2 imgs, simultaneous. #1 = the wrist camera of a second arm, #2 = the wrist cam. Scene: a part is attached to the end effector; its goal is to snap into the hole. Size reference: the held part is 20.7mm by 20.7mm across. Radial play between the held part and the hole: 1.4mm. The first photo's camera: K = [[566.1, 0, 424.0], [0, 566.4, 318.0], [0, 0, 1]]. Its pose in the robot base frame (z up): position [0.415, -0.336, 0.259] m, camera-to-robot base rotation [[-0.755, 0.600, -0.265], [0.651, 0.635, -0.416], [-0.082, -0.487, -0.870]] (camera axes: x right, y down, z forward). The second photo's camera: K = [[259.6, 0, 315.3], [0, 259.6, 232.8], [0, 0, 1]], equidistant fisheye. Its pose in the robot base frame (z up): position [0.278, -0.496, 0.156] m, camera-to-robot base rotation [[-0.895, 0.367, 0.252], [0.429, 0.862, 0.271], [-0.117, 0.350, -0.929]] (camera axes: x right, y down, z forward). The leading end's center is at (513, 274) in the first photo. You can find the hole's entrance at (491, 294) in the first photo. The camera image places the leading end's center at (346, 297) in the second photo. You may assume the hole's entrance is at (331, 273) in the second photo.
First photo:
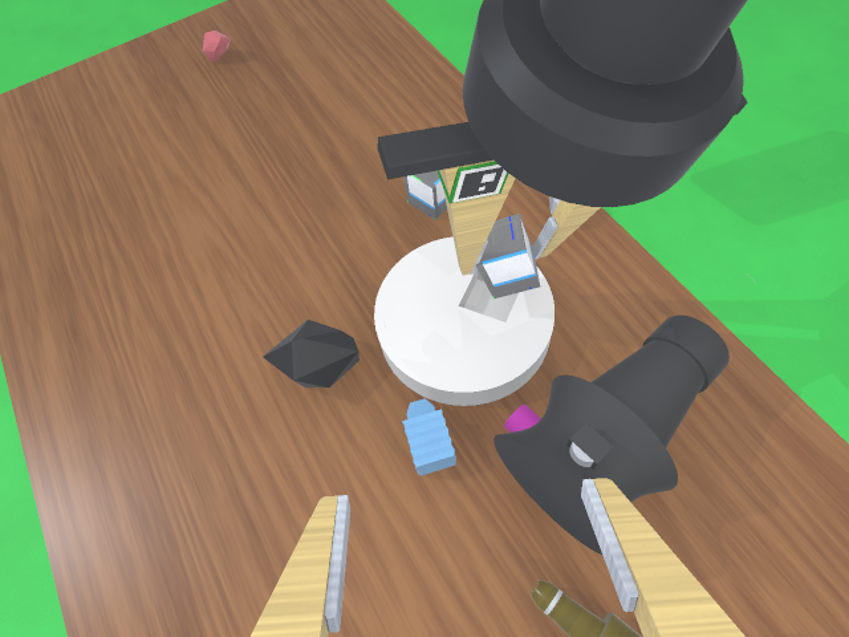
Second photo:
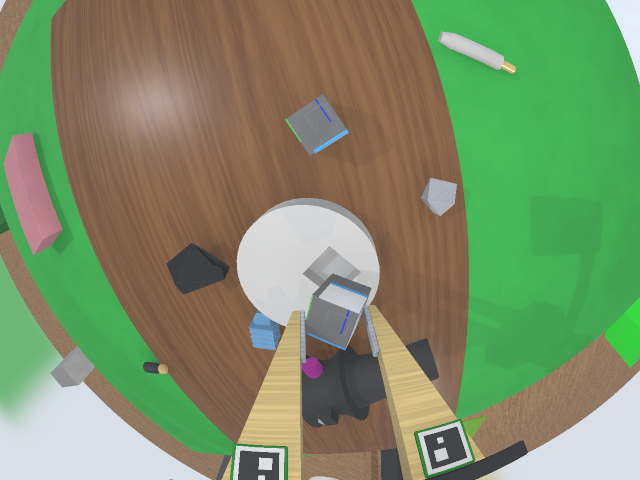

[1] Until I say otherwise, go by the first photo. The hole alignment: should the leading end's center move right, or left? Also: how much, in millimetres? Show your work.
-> Leading end at (513, 274), hole at (491, 294)
Gap along the axis ≈ 18.0 mm
Pushed straight in, it lands at (511, 295)
Its miss has a component of 20.7 px right
Scale that way ≈ 2.14 px/mm
Offset = 20.7 / 2.14 = 9.7 mm
=> left, 9.7 mm
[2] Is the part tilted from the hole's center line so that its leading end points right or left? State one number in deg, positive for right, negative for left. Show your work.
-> Leading end at (513, 274)
20 mm back along its center line: (501, 247)
If it were straight, that would be at (516, 247)
The difference has a component of 14.6 px left
At about 2.45 px/mm, that's 14.6 / 2.45 = 6.0 mm
Its rear end leans asin(6.0 / 20) = 17° that way, so its leading end points right
=> 17
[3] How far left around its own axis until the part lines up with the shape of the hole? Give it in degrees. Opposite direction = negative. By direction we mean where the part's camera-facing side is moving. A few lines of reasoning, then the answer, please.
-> Across its leading end, its midline runs from (491, 280) to (536, 268)
Matched to the hole, that would run from (492, 270) to (535, 277)
So it's rolled about 28° right
=> 28
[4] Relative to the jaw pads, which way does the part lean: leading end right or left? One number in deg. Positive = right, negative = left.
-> 24
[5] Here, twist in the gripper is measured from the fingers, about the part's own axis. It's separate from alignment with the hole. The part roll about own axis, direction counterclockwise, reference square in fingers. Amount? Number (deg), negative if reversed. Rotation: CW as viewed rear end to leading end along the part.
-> -17
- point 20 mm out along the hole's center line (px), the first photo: (492, 270)
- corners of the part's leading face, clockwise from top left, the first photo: (488, 262), (533, 249), (540, 287), (494, 299)
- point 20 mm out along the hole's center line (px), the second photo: (328, 292)
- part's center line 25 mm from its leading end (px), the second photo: (329, 323)
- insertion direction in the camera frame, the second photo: [0.12, -0.35, 0.93]
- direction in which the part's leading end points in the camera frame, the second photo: [0.39, -0.22, 0.90]
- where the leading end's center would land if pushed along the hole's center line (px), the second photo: (346, 279)
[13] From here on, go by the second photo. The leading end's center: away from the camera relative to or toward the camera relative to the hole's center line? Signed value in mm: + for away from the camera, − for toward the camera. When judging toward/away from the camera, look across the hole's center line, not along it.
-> 3.6
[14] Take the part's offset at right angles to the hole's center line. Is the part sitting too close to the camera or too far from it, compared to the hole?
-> Too far
